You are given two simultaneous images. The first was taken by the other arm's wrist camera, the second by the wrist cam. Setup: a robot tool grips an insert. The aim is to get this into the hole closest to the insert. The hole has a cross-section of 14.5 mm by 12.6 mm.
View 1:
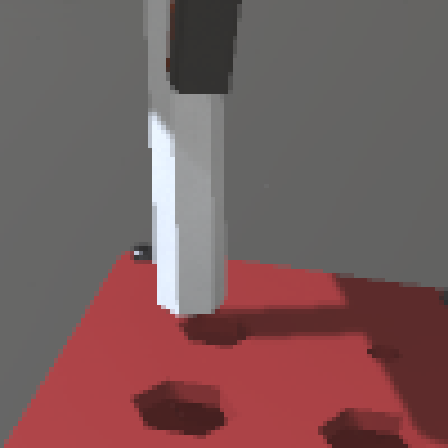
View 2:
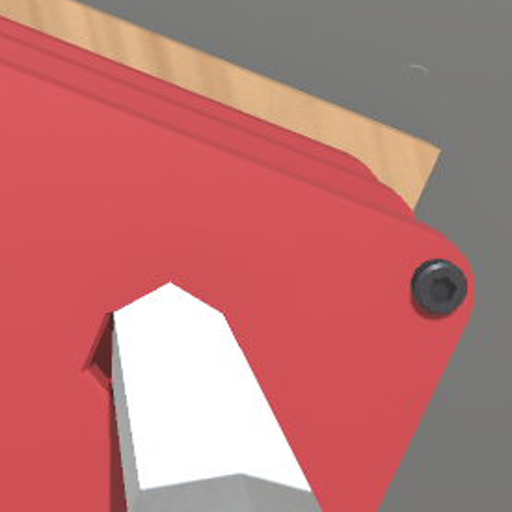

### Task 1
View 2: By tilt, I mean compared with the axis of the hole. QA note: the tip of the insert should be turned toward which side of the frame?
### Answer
Right
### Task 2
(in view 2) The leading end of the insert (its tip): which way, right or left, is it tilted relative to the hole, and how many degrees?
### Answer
Left, 3°
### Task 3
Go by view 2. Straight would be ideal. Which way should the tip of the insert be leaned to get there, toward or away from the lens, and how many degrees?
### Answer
Toward the lens, 4°
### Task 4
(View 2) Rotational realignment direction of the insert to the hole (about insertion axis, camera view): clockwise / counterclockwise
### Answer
clockwise
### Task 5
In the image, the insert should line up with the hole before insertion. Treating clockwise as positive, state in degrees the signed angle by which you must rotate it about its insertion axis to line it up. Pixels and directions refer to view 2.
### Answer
+20°
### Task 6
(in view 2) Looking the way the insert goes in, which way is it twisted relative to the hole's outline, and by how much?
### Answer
Counterclockwise, 20°
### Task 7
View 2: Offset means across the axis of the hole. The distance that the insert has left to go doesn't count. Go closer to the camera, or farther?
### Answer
Farther.
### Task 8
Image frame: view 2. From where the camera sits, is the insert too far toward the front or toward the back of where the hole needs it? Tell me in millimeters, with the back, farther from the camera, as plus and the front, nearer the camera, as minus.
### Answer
-4.8 mm
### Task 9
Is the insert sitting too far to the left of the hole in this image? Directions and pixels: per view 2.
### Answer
No
